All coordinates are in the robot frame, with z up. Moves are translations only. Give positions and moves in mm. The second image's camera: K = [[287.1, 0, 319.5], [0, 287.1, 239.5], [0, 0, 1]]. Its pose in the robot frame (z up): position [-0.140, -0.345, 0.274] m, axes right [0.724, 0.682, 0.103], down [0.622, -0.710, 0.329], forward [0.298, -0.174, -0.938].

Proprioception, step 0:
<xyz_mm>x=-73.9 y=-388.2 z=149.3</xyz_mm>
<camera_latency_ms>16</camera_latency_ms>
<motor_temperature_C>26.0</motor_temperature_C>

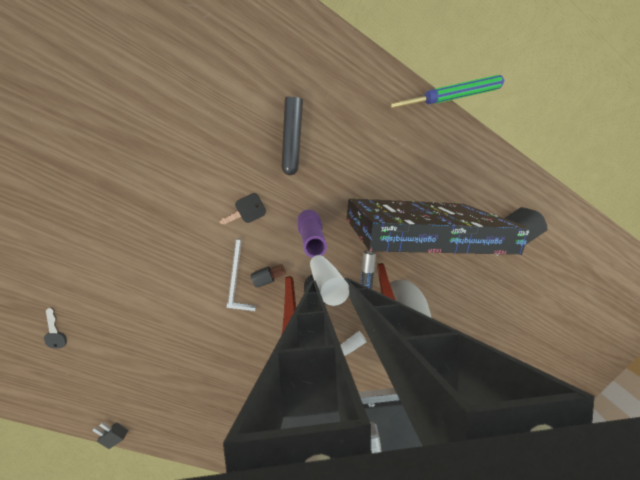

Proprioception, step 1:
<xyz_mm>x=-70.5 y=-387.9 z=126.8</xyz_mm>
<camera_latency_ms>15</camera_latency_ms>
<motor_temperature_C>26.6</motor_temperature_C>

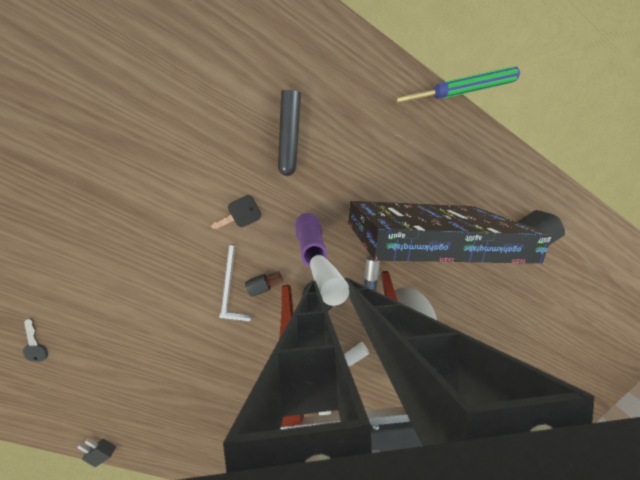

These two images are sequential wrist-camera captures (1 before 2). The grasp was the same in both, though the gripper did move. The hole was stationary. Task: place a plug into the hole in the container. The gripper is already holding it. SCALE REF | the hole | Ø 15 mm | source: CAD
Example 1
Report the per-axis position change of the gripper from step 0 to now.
x=3.4 y=0.3 z=-22.5

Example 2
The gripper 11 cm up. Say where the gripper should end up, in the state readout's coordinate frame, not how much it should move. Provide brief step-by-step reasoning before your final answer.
Now at x=-70.5 y=-387.9 z=126.8
Move by x=0.0 y=0.0 z=110.0
x: -70.5 + 0.0 = -70.5
y: -387.9 + 0.0 = -387.9
z: 126.8 + 110.0 = 236.8
Final answer: x=-70.5 y=-387.9 z=236.8

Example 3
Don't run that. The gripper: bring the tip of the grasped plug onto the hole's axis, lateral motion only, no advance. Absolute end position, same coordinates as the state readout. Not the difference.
x=-70.5 y=-389.9 z=126.8
